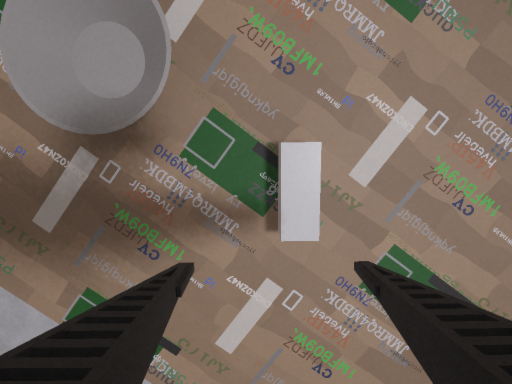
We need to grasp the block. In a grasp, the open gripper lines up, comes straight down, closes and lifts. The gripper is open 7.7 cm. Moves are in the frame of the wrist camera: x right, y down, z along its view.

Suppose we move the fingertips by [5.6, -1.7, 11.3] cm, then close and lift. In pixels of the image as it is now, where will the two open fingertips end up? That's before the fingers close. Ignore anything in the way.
[286, 214] and [376, 213]

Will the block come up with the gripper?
No.

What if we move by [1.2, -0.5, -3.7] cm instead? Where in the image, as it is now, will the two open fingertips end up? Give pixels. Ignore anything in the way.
[207, 277] and [420, 275]

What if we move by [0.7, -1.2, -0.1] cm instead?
[207, 242] and [367, 240]

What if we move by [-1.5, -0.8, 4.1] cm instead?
[182, 237] and [307, 236]

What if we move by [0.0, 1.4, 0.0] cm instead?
[194, 295] and [353, 294]

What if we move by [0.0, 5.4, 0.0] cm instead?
[194, 378] and [353, 377]

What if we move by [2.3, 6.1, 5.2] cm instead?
[245, 340] and [363, 339]

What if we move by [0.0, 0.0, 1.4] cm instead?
[199, 260] and [345, 259]
